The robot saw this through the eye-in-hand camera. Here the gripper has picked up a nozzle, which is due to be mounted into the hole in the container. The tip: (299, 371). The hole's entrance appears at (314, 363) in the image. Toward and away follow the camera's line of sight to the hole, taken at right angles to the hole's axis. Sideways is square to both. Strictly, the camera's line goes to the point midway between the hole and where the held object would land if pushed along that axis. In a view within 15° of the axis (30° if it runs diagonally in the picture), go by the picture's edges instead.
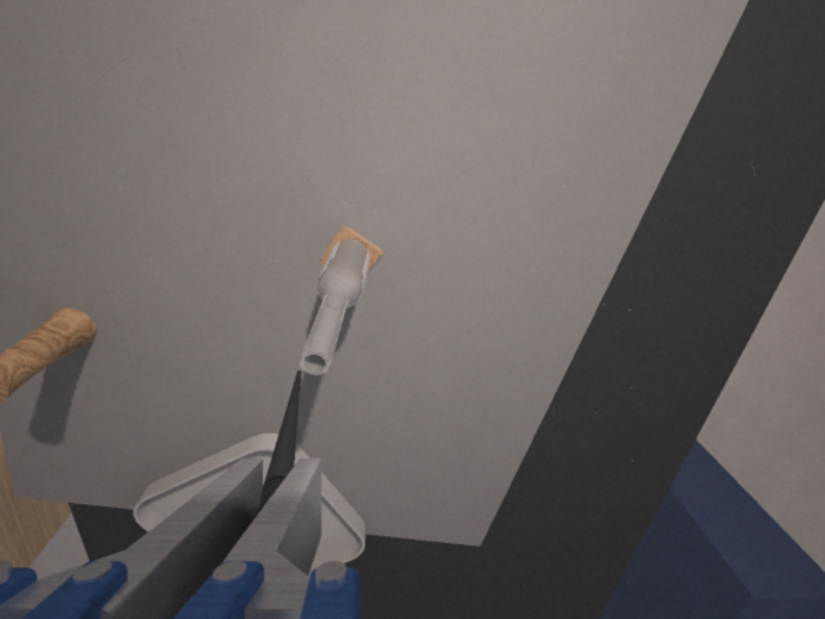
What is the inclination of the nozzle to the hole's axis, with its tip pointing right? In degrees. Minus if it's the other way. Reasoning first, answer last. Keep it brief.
Tip at (299, 371)
30 mm back along its center line: (288, 429)
If it were straight, that would be at (277, 429)
The difference has a component of 10.5 px right
At about 3.04 px/mm, that's 10.5 / 3.04 = 3.5 mm
Its rear end leans asin(3.5 / 30) = 7° that way, so its tip points left
Answer: -7

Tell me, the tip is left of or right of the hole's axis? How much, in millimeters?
4.7 mm left

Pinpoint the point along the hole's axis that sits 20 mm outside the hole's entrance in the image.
(303, 395)

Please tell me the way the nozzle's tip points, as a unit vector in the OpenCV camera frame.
[-0.12, -0.51, 0.85]

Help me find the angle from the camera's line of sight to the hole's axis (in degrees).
40

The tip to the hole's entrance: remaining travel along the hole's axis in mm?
9.8 mm

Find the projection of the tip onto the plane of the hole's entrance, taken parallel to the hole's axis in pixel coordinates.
(305, 356)
